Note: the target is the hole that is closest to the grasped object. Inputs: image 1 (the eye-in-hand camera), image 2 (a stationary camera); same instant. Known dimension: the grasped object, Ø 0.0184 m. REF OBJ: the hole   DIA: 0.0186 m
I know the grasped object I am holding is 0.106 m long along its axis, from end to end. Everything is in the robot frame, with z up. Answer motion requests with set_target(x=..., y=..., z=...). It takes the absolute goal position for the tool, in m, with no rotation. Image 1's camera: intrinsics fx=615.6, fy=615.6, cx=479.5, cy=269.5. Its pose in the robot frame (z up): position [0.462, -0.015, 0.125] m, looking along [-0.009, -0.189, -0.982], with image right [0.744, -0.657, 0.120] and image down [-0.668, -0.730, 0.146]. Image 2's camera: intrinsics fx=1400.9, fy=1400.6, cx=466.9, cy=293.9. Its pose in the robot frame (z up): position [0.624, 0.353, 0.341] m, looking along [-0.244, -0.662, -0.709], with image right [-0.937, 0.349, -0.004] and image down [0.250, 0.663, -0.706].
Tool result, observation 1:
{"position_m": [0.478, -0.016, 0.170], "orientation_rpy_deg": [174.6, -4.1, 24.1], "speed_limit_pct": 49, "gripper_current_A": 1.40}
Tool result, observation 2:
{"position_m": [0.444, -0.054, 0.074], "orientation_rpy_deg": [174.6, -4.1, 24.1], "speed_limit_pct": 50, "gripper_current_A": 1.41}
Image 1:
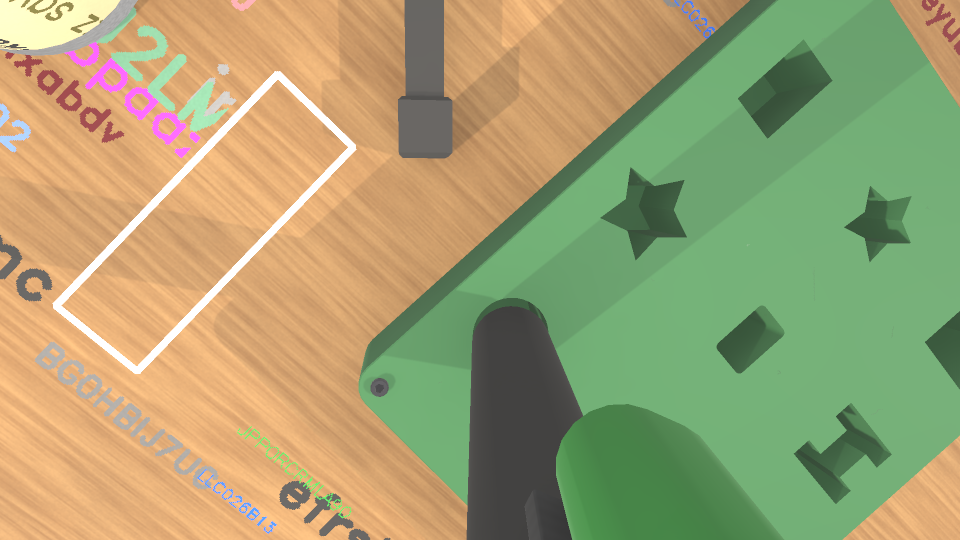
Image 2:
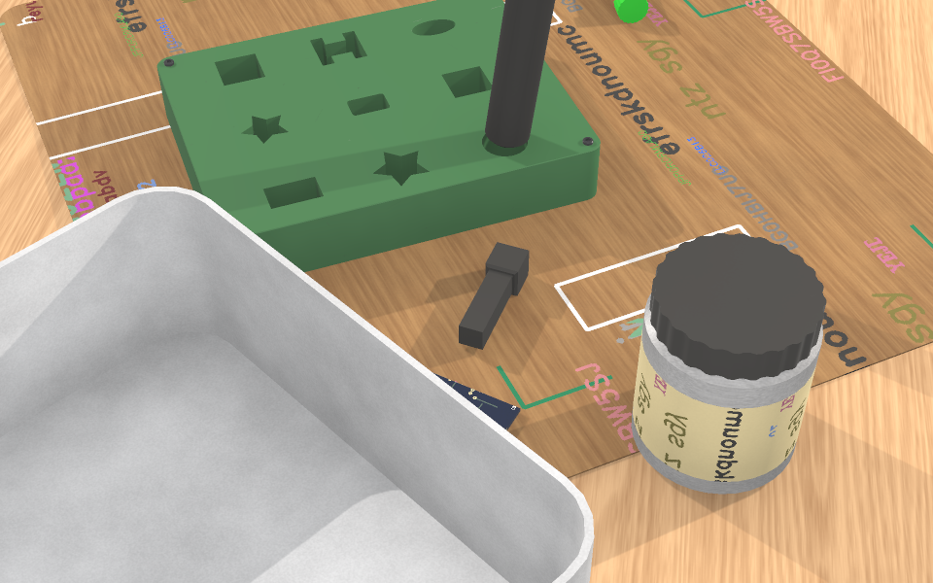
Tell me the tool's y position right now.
-0.054 m

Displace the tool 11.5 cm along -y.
set_target(x=0.444, y=-0.169, z=0.074)

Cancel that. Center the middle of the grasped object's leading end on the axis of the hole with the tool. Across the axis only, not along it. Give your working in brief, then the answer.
Now at [0.444, -0.054, 0.074]
Move by [0.001, 0.000, 0.000]
x: 0.444 + 0.001 = 0.445
y: -0.054 + 0.000 = -0.054
z: 0.074 + 0.000 = 0.074
Final answer: set_target(x=0.445, y=-0.054, z=0.074)

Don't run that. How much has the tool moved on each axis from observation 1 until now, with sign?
[-0.034, -0.038, -0.096]
